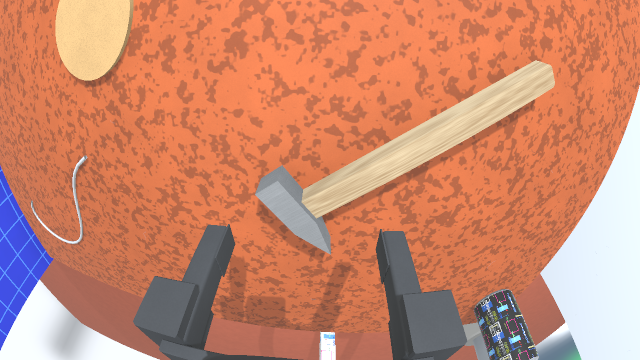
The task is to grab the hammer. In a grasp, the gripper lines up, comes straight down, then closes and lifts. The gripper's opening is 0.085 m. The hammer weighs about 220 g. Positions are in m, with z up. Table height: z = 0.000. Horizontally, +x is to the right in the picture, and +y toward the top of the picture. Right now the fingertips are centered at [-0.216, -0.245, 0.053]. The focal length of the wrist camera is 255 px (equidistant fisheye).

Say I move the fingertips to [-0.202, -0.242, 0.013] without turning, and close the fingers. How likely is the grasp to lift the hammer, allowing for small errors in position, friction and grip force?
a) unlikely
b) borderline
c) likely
a
